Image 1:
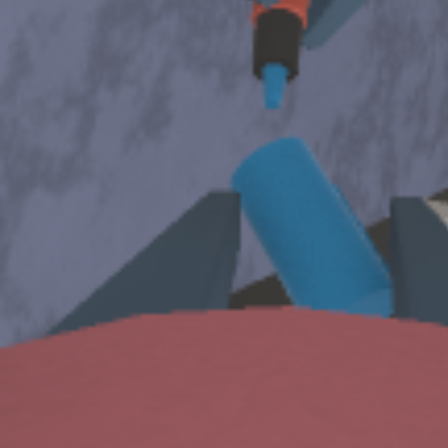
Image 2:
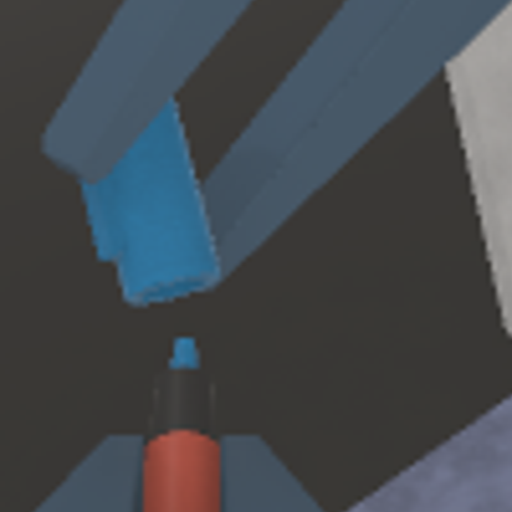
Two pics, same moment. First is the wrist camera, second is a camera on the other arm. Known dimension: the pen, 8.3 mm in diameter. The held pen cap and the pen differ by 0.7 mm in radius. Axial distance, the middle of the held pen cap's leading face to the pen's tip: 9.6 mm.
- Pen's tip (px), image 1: (272, 105)
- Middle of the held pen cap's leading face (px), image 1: (268, 166)
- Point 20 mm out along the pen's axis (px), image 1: (262, 222)
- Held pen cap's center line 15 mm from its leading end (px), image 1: (315, 245)
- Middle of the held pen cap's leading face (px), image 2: (174, 289)
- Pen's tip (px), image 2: (185, 342)
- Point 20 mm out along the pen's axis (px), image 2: (187, 226)
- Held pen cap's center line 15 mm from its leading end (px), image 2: (147, 186)
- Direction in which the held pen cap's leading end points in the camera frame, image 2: [0.27, 0.90, -0.34]
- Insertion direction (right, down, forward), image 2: [0.02, 0.65, -0.76]
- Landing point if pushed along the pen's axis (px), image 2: (172, 347)
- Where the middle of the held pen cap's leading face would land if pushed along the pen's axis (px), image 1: (272, 112)
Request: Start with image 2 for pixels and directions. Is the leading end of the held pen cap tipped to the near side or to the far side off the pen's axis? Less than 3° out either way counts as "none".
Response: Far side
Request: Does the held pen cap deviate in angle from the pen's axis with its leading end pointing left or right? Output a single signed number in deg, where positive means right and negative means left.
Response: +15.7
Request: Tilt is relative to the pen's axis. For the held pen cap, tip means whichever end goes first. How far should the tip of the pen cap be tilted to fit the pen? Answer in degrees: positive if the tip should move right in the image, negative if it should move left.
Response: -15.7°
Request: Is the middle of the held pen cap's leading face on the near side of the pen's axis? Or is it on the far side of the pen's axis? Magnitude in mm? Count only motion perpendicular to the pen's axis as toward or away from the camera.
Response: 1.1 mm to the far side
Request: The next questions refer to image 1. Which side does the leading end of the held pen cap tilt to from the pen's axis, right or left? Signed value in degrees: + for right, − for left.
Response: -31.4
